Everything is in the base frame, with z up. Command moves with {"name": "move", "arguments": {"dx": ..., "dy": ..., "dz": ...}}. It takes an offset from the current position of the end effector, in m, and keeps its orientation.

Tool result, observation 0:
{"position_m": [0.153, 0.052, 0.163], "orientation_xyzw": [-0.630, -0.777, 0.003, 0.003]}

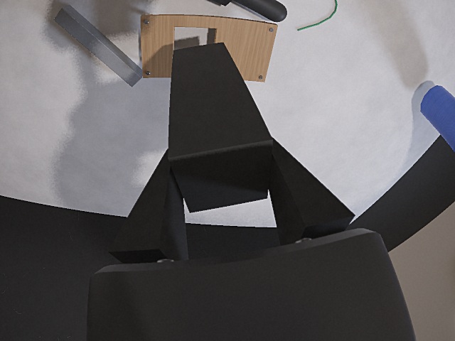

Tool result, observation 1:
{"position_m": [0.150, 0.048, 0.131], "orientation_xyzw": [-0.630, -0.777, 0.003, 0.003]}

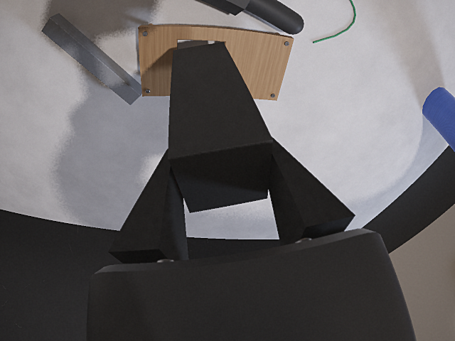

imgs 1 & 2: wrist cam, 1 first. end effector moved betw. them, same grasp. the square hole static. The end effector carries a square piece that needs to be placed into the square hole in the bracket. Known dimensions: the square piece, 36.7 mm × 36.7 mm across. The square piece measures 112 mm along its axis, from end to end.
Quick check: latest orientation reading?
[-0.630, -0.777, 0.003, 0.003]
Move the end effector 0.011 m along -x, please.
{"name": "move", "arguments": {"dx": -0.011, "dy": 0.000, "dz": 0.000}}
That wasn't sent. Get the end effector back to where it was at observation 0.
{"name": "move", "arguments": {"dx": 0.003, "dy": 0.004, "dz": 0.032}}
